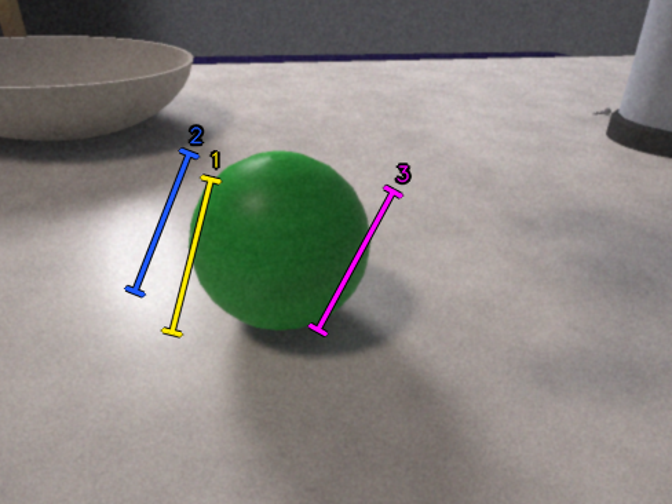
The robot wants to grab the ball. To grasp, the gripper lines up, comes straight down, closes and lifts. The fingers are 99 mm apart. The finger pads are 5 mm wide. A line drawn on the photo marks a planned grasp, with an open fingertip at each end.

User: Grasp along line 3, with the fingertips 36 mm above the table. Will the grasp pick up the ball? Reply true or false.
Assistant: false
